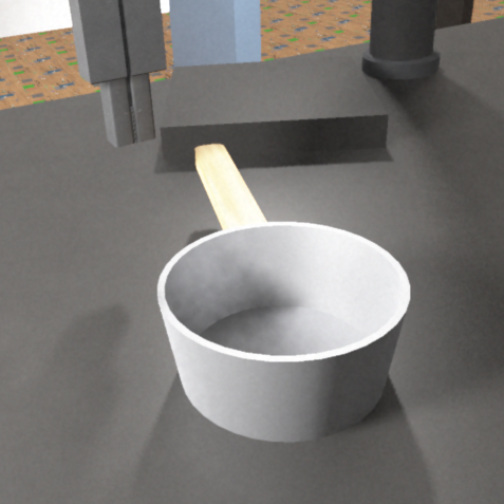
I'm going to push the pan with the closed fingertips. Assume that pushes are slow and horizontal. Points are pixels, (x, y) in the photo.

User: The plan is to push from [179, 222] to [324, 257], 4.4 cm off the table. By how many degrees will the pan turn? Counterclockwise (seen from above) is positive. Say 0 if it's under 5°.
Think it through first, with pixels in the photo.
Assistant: In the photo, it goes mostly right.
The center of mass is at [275, 321]. Projected to the push's height, it's at [274, 286].
The push's line passes above the center of mass.
Pushing right, above the center of mass, turns it clockwise.
Answer: -44
